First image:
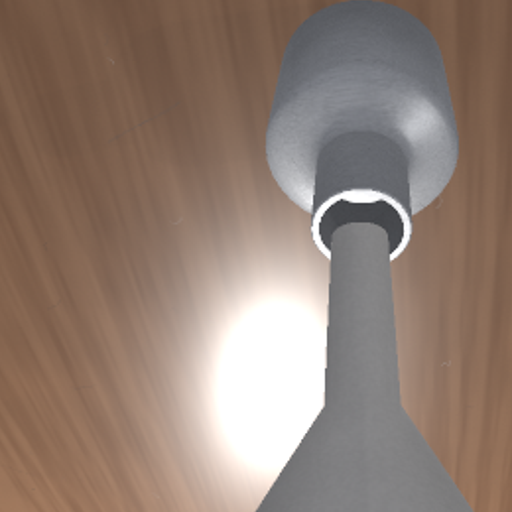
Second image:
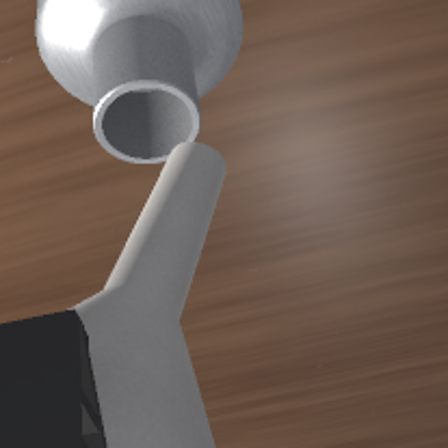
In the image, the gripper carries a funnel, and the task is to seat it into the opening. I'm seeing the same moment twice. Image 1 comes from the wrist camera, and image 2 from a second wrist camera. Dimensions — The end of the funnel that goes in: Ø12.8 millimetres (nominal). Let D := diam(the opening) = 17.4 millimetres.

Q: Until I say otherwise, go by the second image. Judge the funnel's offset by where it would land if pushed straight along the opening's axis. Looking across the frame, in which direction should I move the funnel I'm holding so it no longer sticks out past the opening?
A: To the left.
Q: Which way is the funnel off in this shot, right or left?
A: It's off to the right.
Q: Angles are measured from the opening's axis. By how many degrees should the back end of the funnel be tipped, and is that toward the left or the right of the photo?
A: 21°, toward the right.
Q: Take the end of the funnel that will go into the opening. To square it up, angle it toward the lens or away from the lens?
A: Away from the lens
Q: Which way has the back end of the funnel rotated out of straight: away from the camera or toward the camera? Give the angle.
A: Away from the camera, 5°
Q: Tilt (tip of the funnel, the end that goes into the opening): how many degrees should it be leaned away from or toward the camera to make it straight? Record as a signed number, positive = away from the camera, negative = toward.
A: 5°
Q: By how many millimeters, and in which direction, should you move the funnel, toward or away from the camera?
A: 2 mm away from the camera
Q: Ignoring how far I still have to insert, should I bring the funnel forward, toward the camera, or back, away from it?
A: I should bring it back.
